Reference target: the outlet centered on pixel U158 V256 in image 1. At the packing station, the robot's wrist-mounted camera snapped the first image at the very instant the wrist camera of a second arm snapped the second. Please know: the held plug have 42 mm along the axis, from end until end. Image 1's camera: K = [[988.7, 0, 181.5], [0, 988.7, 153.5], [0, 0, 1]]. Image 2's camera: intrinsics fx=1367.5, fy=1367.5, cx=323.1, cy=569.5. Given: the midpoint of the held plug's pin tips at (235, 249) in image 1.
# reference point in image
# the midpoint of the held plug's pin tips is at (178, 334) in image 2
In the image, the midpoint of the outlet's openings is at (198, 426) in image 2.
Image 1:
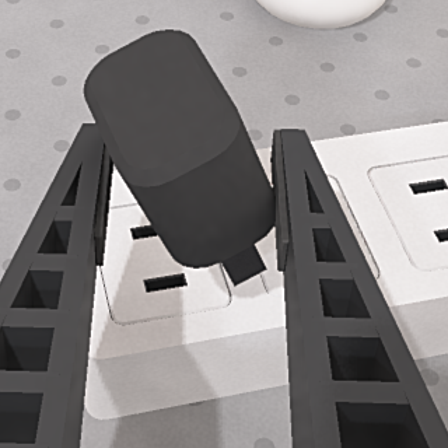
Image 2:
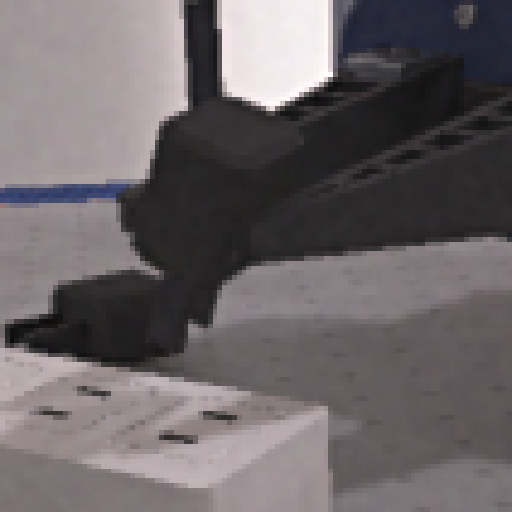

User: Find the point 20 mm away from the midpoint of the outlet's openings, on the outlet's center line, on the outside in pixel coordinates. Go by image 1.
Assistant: (159, 184)
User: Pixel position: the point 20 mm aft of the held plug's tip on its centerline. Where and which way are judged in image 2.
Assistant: (204, 238)
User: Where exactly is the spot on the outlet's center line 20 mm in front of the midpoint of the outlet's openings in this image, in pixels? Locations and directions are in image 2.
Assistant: (191, 319)
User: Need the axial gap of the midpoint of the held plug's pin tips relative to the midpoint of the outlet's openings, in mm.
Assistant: 12.8
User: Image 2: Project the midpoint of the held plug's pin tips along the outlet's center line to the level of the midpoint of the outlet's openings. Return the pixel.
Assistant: (182, 398)
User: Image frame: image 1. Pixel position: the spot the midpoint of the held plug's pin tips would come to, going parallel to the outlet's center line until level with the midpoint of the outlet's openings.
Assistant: (230, 293)
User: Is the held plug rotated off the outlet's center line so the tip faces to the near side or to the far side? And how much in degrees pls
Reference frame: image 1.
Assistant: 6.4° to the far side
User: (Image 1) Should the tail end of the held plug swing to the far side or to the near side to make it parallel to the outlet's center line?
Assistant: Far side
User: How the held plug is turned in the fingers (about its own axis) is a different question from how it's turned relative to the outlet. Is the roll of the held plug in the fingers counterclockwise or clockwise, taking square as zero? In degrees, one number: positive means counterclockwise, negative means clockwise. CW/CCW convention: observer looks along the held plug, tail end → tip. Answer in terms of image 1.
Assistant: 22.7
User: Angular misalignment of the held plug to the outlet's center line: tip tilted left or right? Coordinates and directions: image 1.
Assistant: Right
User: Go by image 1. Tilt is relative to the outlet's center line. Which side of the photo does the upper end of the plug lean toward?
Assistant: The left.
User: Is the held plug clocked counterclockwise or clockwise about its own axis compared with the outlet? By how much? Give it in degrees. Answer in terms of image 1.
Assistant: 7.3° counterclockwise
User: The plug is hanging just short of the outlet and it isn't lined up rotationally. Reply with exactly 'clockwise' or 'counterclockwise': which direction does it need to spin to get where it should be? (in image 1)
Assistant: clockwise
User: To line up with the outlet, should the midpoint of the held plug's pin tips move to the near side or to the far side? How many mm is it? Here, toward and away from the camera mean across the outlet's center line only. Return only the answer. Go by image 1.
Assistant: 7.4 mm to the far side
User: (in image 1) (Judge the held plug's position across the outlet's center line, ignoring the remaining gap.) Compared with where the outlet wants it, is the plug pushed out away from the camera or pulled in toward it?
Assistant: Pulled in
